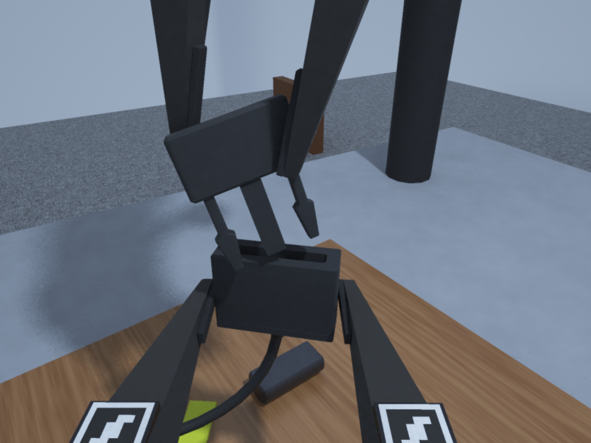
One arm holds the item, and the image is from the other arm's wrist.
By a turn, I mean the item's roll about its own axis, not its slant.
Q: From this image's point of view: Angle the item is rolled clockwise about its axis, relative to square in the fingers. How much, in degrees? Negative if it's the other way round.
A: -27
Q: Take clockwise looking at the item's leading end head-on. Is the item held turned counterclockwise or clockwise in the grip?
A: clockwise
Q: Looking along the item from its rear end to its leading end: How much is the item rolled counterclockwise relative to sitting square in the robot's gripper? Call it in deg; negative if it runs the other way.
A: 27
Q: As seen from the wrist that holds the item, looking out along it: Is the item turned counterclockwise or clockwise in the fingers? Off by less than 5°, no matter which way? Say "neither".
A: counterclockwise
